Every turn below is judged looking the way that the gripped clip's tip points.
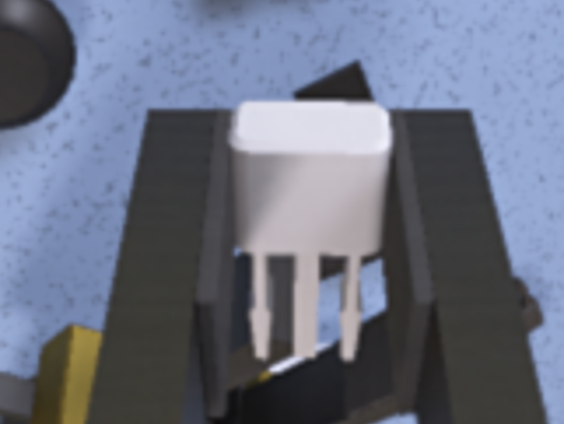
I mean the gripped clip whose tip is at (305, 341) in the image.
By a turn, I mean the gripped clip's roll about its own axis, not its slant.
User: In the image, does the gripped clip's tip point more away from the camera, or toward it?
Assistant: away
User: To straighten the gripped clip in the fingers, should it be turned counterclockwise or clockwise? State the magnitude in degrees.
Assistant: counterclockwise, 1 degree
